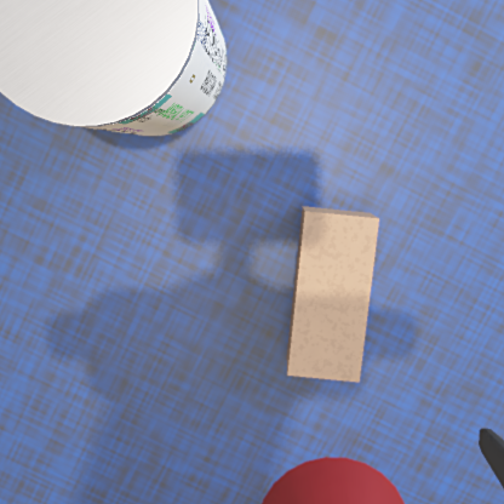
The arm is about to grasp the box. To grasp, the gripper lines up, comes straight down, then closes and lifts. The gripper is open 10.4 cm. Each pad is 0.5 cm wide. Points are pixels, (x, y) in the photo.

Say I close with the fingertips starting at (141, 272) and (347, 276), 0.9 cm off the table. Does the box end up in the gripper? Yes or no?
No
